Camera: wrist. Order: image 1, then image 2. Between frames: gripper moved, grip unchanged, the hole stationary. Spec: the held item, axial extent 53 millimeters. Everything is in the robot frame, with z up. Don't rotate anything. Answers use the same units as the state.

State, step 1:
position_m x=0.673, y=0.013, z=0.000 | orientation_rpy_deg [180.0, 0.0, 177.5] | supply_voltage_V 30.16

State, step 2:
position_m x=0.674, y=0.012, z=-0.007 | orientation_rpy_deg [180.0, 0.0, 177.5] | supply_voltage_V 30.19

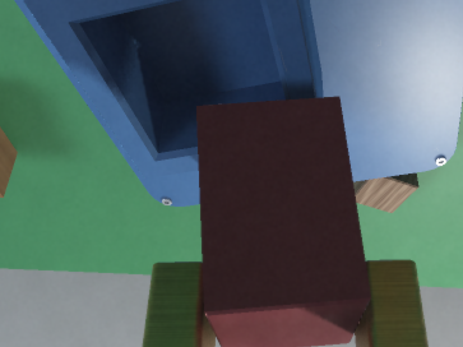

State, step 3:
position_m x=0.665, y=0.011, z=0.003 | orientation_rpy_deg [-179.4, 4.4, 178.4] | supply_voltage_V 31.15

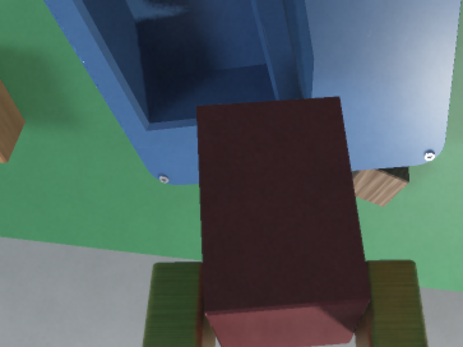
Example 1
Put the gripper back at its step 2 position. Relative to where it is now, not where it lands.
x=0.009, y=0.001, z=-0.010
